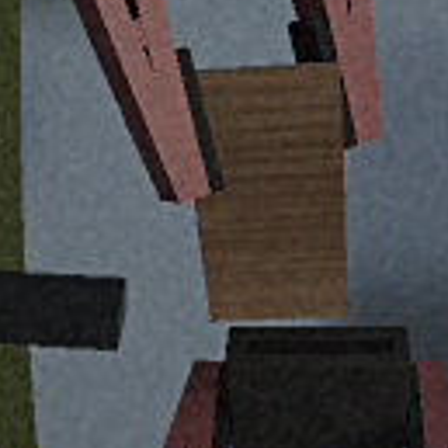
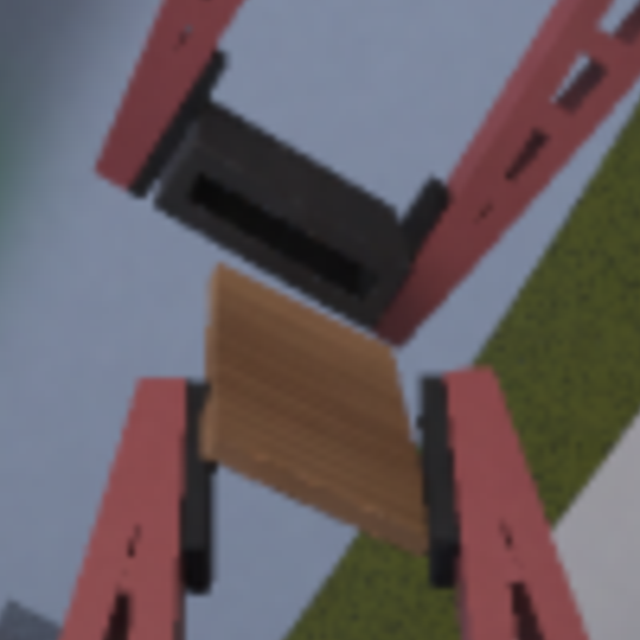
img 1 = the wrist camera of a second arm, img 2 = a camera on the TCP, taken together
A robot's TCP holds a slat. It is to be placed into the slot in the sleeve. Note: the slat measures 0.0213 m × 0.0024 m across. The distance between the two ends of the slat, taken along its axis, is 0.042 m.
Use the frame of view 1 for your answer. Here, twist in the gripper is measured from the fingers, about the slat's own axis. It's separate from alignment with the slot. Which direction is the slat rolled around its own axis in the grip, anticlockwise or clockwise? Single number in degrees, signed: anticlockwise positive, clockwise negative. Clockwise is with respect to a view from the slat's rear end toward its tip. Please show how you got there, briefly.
Across its tip, its midline runs from (211, 318) to (347, 311)
Square in the fingers, that would run from (219, 341) to (336, 290)
So it's rolled about 31° clockwise
Final answer: -31
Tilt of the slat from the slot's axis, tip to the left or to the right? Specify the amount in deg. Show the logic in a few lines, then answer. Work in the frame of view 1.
Tip at (279, 315)
30 mm back along its center line: (265, 149)
If it were straight, that would be at (274, 151)
The difference has a component of 8.9 px to the left
At about 7.28 px/mm, that's 8.9 / 7.28 = 1.2 mm
Its rear end leans asin(1.2 / 30) = 2° that way, so its tip points to the right
Final answer: Right, 2°
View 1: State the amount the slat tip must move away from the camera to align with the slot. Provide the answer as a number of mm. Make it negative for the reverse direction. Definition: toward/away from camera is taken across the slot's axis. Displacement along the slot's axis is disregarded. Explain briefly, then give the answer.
View 1: tip at (279, 315), slot at (318, 344)
View 2: tip at (301, 314), slot at (283, 239)
Let g be the gap along the axis, d the offset away from view 1's camera, and s the offset to the right in view 1
s ≈ -5.8 mm
In view 1 it looks 4.6 mm out along the axis: 0.72 g + 0.69 d + 0.02 s = 4.6
In view 2 it looks 8.1 mm out along the axis: 0.3 g + 0.82 d - 0.49 s = 8.1
Solving: g = 0.6 mm, d = 6.2 mm
Final answer: -6.2
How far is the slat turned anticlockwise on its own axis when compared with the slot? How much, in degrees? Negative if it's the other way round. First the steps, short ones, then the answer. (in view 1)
Across its tip, its midline runs from (211, 318) to (347, 311)
Matched to the slot, that would run from (211, 316) to (348, 313)
So it's rolled about 2° anticlockwise
Final answer: 2
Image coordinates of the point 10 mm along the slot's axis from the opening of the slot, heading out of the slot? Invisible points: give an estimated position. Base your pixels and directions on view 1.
(318, 294)
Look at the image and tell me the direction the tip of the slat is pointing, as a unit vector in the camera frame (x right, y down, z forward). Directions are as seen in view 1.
[0.04, 0.91, 0.41]
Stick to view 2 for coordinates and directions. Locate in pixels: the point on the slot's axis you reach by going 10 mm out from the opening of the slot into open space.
(283, 268)
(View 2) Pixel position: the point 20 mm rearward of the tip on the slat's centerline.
(309, 391)
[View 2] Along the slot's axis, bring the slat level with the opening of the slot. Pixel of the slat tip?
(301, 312)
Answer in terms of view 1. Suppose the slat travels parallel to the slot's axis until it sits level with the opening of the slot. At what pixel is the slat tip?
(279, 318)
